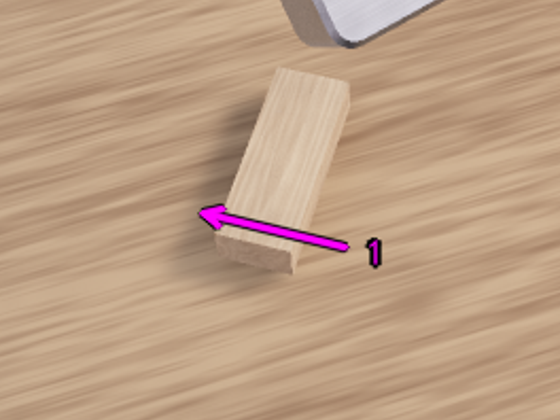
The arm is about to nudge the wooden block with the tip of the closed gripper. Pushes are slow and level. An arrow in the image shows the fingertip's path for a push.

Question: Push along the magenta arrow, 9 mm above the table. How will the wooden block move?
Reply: It slides, and turns clockwise by about 50° (seen from above).
